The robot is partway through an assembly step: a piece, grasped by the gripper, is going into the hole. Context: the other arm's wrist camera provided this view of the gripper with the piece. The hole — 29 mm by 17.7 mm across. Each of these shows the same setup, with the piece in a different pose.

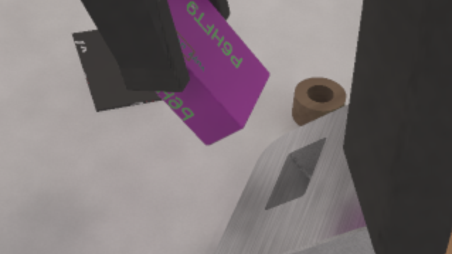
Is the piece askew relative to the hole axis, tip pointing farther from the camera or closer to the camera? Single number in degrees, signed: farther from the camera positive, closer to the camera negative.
0

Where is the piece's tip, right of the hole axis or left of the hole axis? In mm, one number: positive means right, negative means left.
0

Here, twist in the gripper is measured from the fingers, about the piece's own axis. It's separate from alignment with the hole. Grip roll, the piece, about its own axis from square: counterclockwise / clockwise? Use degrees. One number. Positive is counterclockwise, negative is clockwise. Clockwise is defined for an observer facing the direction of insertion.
0

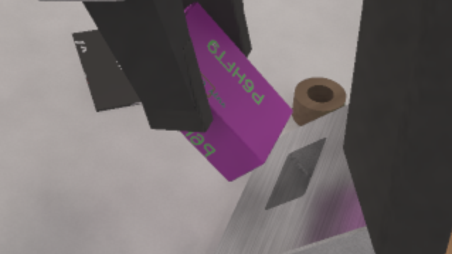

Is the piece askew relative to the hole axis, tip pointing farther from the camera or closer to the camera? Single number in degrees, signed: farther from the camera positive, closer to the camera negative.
-5

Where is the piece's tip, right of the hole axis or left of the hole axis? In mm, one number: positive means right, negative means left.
-2

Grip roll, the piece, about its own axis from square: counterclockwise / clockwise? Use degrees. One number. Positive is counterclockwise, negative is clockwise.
0

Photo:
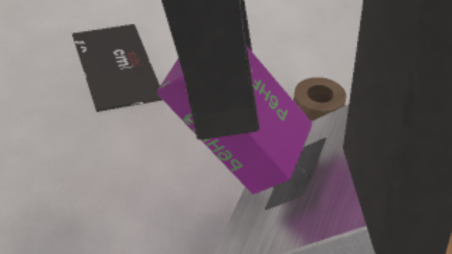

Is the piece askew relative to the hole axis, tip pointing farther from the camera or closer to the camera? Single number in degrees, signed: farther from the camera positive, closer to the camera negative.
0

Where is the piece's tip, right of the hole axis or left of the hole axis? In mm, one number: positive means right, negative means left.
0

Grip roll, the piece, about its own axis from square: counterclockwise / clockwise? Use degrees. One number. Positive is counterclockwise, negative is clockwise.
-25

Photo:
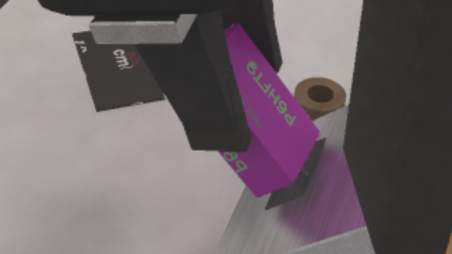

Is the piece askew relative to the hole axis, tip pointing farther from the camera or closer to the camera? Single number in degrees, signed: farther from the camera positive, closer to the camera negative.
-4

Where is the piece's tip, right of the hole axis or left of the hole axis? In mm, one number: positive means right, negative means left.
0

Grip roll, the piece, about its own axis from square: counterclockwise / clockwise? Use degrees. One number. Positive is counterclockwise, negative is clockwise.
0

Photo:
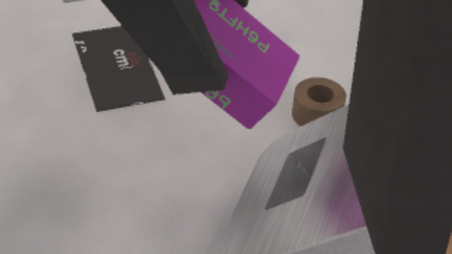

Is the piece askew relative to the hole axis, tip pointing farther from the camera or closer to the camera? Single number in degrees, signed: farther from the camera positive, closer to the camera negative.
-9

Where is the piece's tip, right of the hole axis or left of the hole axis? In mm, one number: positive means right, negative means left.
+12

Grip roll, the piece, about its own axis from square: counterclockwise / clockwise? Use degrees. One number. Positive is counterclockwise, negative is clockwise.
+2

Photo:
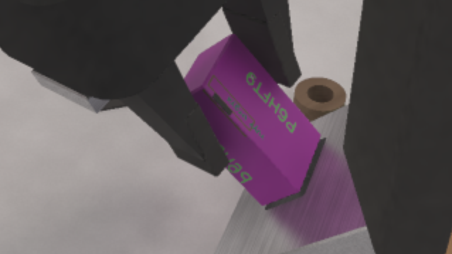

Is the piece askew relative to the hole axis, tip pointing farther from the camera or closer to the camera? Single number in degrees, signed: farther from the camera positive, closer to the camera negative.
0

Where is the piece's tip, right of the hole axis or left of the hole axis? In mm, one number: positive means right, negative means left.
0

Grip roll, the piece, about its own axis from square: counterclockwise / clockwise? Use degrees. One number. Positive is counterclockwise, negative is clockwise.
+27

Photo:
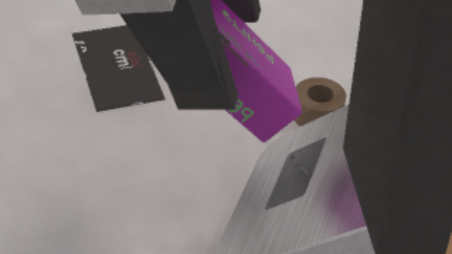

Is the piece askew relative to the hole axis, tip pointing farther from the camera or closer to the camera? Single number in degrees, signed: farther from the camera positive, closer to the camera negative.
+10

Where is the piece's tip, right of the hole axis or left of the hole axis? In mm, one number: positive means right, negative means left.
+10

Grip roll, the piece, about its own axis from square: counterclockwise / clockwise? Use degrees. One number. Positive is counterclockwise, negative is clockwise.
+22

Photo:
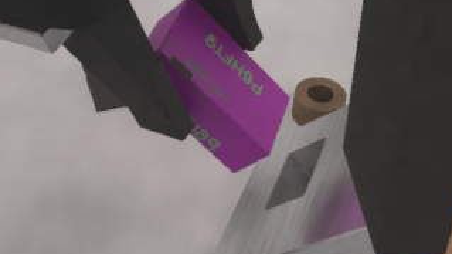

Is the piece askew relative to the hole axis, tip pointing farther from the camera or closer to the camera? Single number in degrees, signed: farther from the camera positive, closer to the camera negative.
+1

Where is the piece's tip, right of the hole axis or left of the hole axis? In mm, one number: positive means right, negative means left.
0

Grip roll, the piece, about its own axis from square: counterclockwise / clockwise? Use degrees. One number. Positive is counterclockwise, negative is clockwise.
+22
